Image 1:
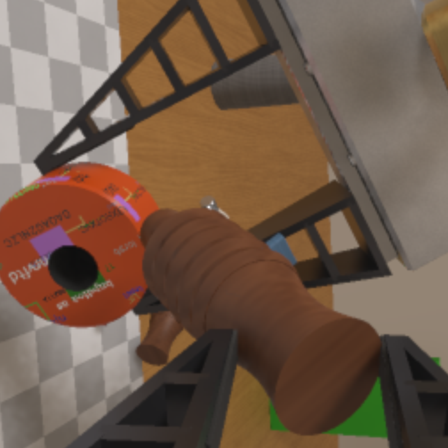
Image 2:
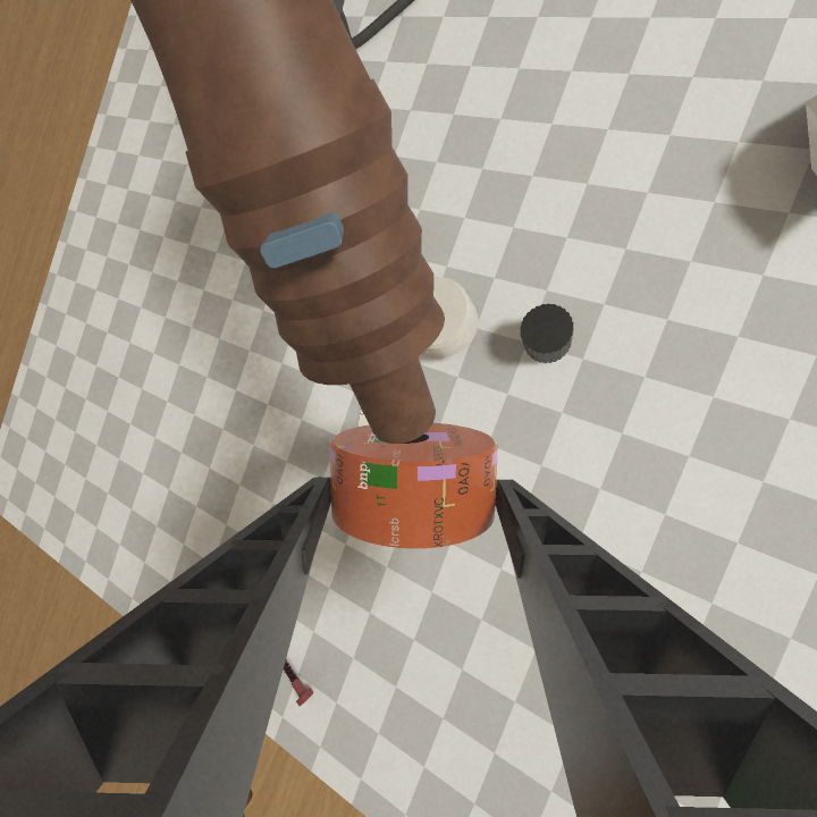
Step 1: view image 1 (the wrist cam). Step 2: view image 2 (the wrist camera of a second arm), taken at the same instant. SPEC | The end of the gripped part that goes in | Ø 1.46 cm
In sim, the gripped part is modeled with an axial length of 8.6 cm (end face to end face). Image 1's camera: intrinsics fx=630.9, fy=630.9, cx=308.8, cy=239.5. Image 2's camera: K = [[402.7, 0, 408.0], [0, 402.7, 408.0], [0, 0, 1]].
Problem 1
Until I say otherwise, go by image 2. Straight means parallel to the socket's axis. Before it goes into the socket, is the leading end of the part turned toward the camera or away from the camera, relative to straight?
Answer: away

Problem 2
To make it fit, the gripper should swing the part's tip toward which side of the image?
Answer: Left

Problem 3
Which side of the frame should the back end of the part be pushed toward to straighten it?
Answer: Right

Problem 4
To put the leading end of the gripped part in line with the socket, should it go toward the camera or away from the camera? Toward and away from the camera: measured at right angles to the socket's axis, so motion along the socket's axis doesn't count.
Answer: away
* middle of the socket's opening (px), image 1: [73, 268]
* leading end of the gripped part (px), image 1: [162, 231]
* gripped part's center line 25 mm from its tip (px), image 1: [198, 262]
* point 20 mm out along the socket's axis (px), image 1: [48, 296]
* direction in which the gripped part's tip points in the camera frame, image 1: [-0.55, -0.34, 0.76]
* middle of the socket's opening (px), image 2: [403, 436]
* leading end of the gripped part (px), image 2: [404, 420]
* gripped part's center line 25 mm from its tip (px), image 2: [363, 321]
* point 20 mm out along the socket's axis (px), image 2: [403, 374]
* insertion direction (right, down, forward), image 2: [-0.01, 0.99, 0.17]
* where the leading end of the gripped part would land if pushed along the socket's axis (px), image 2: [403, 477]
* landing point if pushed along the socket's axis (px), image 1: [172, 216]
